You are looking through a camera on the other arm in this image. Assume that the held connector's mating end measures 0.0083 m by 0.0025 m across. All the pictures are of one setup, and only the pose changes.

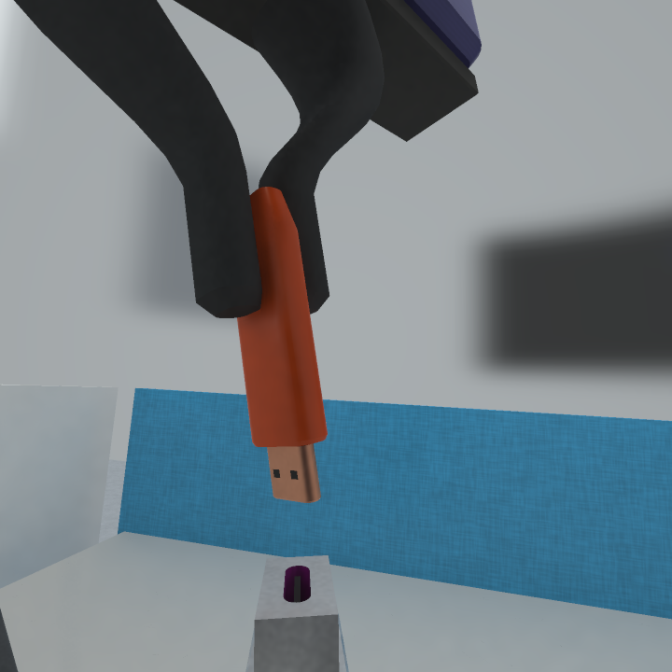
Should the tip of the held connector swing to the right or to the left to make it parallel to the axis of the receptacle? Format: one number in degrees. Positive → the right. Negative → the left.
-8
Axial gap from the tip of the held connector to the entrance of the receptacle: 8.9 mm

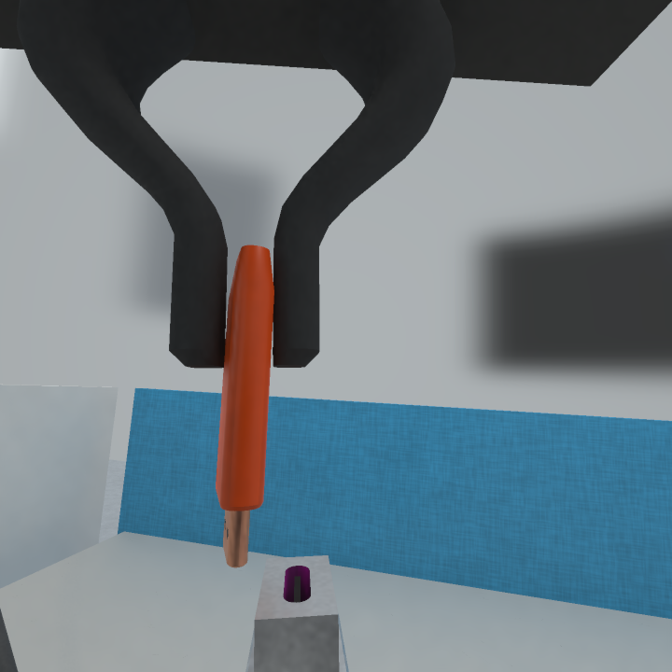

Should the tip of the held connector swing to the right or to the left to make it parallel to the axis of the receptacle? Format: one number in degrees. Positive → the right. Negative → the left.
2
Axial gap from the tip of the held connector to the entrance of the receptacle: 1.5 mm

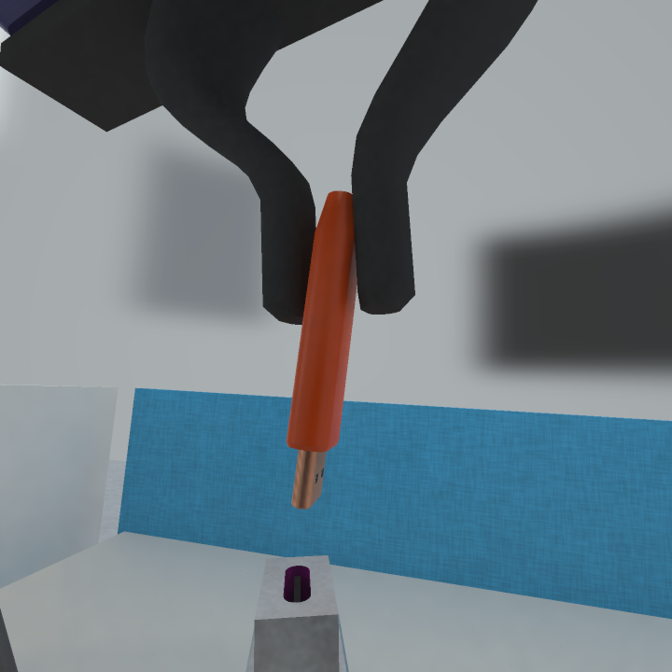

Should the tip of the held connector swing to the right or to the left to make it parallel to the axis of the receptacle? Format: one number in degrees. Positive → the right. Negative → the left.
8
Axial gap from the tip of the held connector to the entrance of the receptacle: 8.5 mm

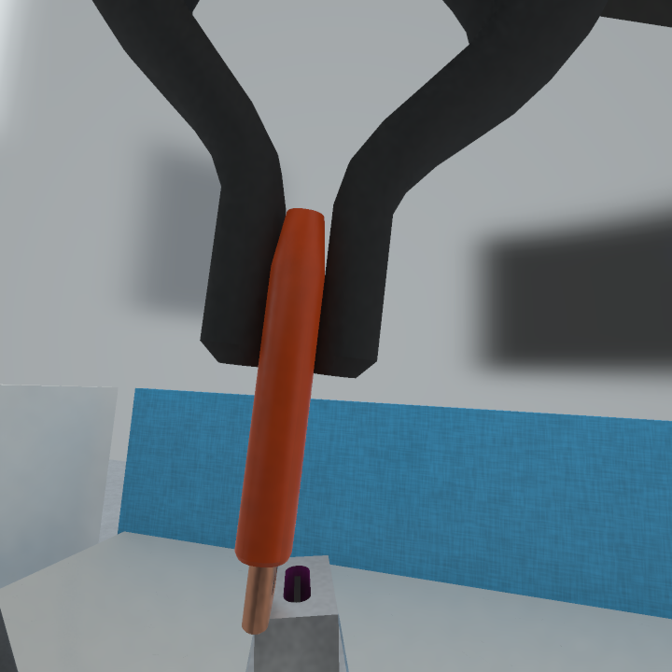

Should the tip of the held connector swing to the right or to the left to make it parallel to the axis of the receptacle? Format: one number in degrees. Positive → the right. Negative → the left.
7

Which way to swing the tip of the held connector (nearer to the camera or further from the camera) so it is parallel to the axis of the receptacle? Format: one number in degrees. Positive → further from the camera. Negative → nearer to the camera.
-5
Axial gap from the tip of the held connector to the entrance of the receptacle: 0.5 mm
